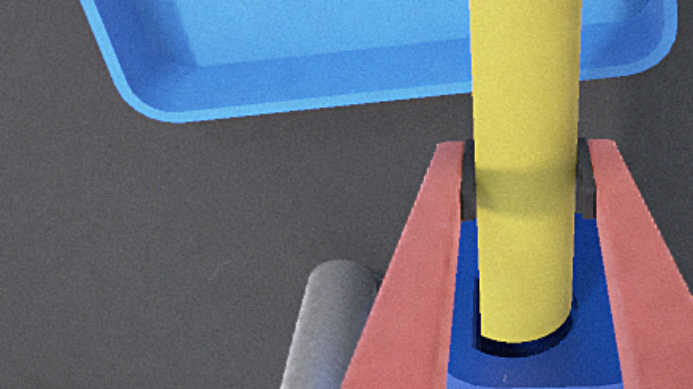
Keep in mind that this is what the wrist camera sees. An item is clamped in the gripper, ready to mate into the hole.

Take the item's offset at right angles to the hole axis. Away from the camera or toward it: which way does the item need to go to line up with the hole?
away
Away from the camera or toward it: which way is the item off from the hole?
toward
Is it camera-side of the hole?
Yes.
